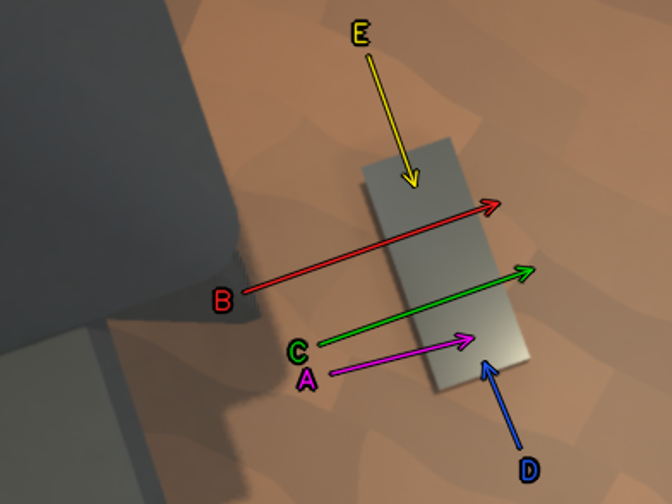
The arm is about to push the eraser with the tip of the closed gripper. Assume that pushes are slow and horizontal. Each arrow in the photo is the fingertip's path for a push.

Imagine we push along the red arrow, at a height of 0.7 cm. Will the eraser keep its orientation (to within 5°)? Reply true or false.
false
